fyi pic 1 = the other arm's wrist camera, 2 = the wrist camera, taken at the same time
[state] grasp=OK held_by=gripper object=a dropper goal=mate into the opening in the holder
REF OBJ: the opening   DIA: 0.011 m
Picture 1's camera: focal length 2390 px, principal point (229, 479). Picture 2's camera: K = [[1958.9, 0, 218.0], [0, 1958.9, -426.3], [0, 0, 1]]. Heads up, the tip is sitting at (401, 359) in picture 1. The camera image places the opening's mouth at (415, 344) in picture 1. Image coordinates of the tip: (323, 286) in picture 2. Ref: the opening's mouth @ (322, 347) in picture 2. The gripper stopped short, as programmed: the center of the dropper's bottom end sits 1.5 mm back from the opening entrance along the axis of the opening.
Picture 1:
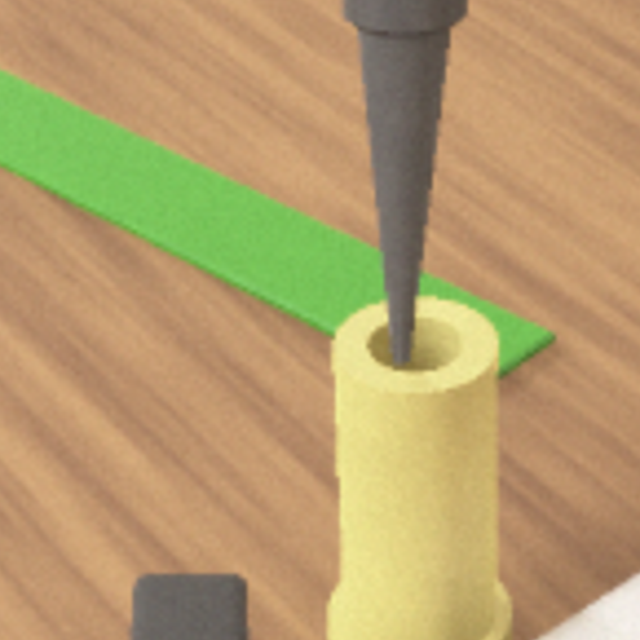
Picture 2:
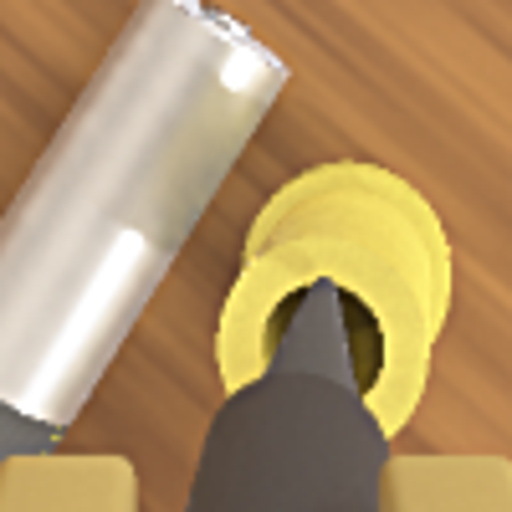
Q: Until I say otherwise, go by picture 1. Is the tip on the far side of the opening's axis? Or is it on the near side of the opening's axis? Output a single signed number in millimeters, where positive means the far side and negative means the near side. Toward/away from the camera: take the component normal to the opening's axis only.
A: -5

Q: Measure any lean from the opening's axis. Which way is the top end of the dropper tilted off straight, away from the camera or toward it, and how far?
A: Away from the camera, 8 degrees

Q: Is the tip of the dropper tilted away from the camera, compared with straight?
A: No

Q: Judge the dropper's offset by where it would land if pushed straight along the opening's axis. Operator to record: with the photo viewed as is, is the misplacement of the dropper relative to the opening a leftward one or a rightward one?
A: Leftward

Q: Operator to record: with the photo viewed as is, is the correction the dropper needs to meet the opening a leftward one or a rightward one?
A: Rightward

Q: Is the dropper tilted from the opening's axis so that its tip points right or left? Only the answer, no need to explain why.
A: left
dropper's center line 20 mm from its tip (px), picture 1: (402, 195)
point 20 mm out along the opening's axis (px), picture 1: (413, 194)
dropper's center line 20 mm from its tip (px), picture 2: (312, 364)
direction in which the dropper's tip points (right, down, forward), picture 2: [0.10, 0.06, 0.99]
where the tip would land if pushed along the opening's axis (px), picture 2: (325, 284)
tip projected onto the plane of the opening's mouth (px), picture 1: (401, 370)
